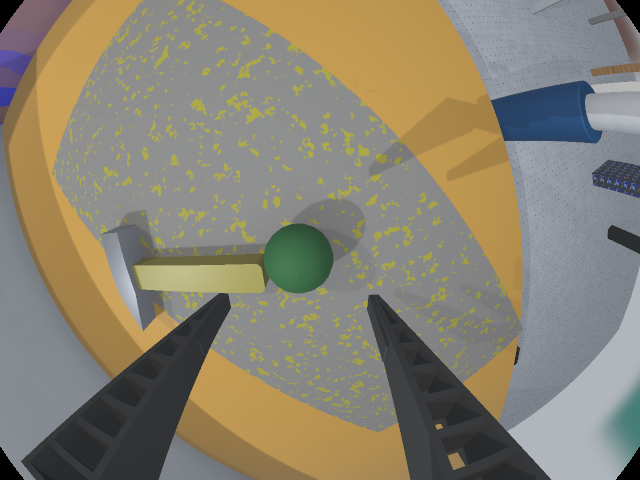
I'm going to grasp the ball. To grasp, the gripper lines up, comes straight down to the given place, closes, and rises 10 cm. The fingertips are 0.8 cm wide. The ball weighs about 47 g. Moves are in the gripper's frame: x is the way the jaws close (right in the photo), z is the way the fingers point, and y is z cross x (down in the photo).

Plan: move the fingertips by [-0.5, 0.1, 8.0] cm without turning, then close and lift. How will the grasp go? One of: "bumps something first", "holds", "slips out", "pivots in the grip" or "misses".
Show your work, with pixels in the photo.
Open fingertips: [259, 244] and [341, 244]
Their height above the table: 2.7 cm
Way in: clear.
The fingers overlap it by 2.5 cm from their tips.
Width at the pads: 5.0 cm
Once gripped, the pads press on it about 20° from head-on.
Weight: about 47 g
Center of mass: [298, 258], 1.1 cm horizontally from the middle of where it's gripped
The pads can hold that.
Answer: holds

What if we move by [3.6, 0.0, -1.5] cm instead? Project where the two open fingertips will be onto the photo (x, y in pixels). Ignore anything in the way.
[306, 323] and [453, 314]

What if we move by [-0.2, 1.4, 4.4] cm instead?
[252, 281] and [349, 282]

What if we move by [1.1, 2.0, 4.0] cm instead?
[272, 293] and [370, 292]

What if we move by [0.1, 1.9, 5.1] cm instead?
[260, 284] and [353, 284]
